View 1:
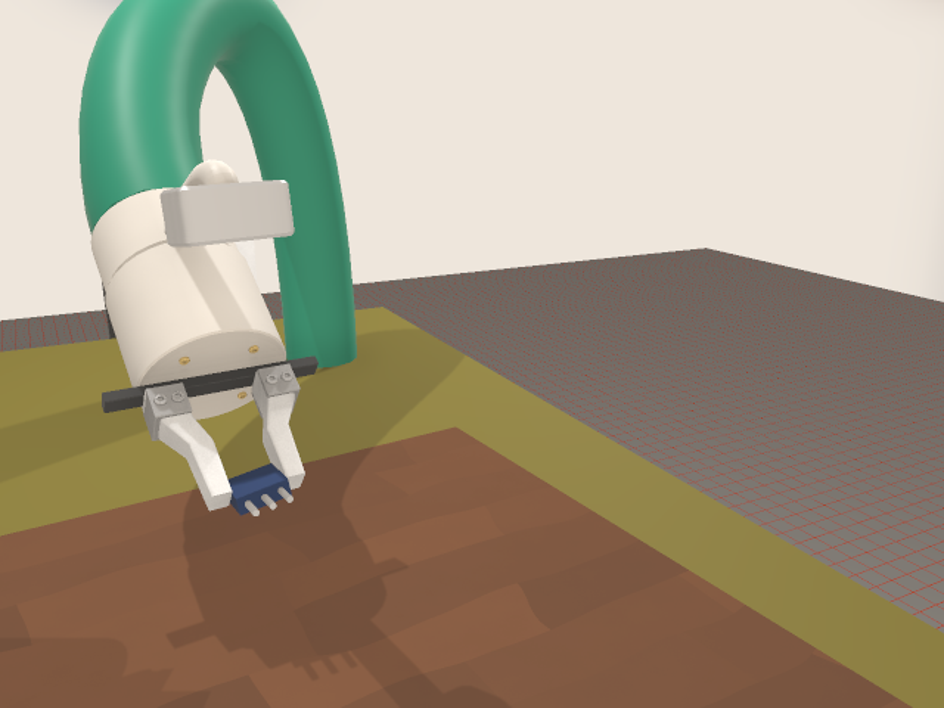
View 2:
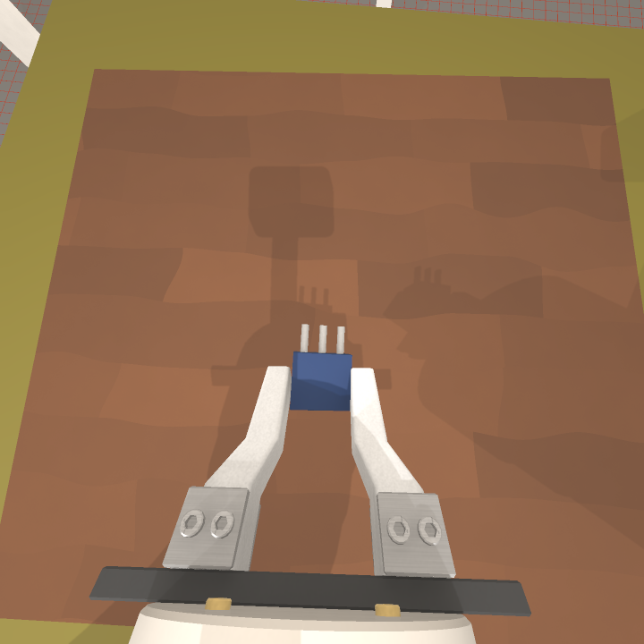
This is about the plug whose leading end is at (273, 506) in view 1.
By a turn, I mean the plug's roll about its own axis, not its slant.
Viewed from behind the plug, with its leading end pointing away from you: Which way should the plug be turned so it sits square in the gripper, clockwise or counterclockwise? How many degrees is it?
Counterclockwise, 9 degrees

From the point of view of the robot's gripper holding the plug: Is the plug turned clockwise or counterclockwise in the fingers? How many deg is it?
Clockwise, 9 degrees

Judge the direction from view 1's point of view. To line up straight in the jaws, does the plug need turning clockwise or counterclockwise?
Clockwise

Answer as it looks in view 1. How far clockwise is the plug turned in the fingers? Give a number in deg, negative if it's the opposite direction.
-9

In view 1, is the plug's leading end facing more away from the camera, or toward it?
Toward
